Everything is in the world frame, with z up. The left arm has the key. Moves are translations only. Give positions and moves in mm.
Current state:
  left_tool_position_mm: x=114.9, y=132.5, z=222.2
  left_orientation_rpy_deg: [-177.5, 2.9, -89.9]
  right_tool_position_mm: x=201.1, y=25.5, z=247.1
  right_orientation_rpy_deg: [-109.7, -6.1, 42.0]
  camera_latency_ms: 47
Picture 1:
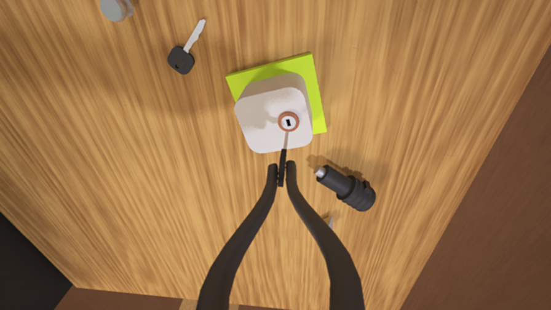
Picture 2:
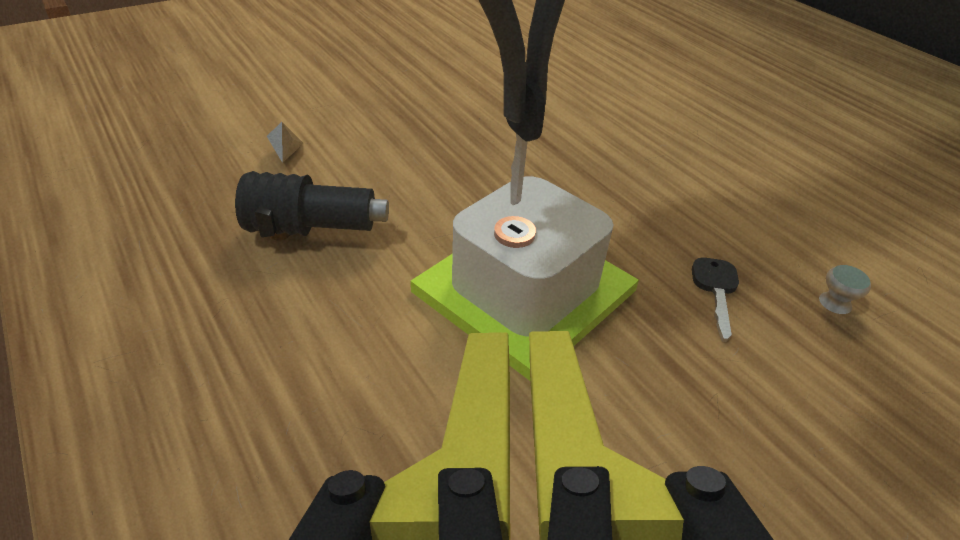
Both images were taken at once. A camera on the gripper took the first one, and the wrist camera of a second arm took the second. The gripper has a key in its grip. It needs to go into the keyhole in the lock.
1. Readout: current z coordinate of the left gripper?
222.2
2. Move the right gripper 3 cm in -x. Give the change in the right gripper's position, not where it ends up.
x=-30.0, y=0.0, z=0.0
